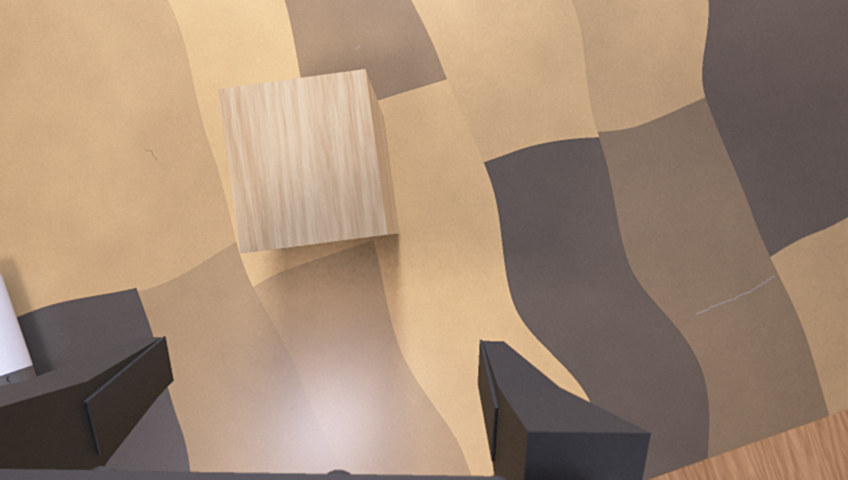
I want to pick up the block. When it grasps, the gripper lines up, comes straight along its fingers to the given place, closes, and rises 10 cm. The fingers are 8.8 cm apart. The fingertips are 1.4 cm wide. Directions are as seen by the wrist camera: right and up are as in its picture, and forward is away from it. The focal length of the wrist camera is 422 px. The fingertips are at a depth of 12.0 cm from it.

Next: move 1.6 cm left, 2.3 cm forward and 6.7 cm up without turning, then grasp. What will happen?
It's held firmly, and lifts cleanly.

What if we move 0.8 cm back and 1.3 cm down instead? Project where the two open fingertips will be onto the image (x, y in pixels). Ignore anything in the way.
(153, 414) and (482, 418)

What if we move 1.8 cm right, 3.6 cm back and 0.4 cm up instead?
(150, 389) and (591, 395)
